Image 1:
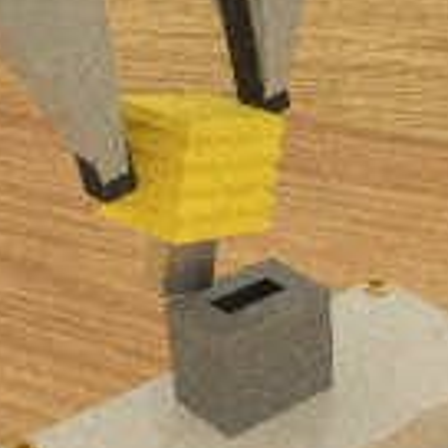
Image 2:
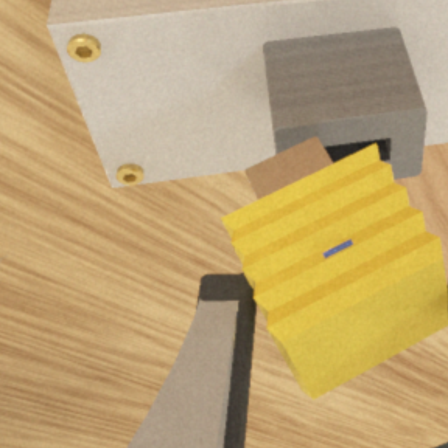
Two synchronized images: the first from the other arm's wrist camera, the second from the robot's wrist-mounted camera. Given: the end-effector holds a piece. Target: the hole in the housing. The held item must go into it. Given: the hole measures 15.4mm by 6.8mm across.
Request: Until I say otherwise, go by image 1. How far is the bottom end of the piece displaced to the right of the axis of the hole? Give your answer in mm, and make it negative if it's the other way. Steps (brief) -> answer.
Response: Tip at (177, 289), hole at (248, 295)
Gap along the axis ≈ 4.3 mm
Pushed straight in, it lands at (179, 307)
Its miss has a component of 69.5 px to the left
Scale that way ≈ 4.92 px/mm
Offset = 69.5 / 4.92 = 14.1 mm
Final answer: -14.1
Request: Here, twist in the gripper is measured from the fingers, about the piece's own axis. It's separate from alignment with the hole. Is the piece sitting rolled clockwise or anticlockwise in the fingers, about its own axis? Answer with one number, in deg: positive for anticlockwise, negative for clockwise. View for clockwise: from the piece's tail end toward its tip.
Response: +10
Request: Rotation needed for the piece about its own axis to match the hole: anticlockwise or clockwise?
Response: Clockwise
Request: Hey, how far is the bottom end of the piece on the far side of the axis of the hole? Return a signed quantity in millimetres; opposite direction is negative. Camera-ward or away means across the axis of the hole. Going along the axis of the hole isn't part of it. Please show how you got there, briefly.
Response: Image 1: tip at (177, 289), hole at (248, 295)
Image 2: tip at (283, 161), hole at (352, 154)
Let g be the gap along the axis, d the offset away from image 1's camera, and s the offset to the right in image 1
s ≈ -14.1 mm
In image 1 it looks 2.2 mm out along the axis: 0.87 g + 0.5 d + 0.02 s = 2.2
In image 2 it looks -1.3 mm out along the axis: 0.77 g - 0.47 d + 0.42 s = -1.3
Solving: g = 4.4 mm, d = -2.7 mm
Final answer: -2.7
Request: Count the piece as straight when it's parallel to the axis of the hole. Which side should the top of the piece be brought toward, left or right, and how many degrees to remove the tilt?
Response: Left, 11°
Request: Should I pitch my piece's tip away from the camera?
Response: Yes.
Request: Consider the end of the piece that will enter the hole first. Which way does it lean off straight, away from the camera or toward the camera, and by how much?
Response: Toward the camera, 11°
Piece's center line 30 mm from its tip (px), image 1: (193, 143)
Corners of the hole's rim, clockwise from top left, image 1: (207, 302), (266, 277), (287, 288), (228, 314)
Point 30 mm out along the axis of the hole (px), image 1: (238, 162)
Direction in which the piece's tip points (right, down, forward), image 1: [-0.15, 0.93, 0.32]
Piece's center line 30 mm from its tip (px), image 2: (353, 292)
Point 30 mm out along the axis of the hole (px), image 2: (382, 291)
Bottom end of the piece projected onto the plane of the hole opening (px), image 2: (281, 143)
